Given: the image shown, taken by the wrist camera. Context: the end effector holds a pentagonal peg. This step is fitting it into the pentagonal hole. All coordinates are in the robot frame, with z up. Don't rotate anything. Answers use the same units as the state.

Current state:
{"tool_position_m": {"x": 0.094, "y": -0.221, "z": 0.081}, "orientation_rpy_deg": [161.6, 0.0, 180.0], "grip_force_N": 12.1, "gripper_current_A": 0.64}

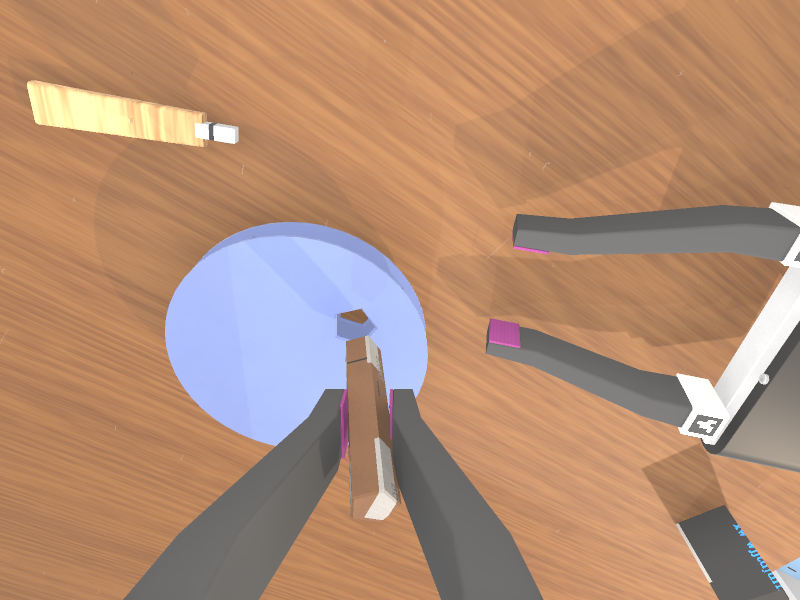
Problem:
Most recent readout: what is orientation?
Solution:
[161.6, 0.0, 180.0]

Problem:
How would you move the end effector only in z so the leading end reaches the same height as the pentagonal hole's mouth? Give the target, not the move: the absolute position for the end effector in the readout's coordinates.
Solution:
{"x": 0.094, "y": -0.221, "z": 0.069}

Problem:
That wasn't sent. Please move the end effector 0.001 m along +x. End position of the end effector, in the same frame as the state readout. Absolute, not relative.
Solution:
{"x": 0.095, "y": -0.221, "z": 0.081}
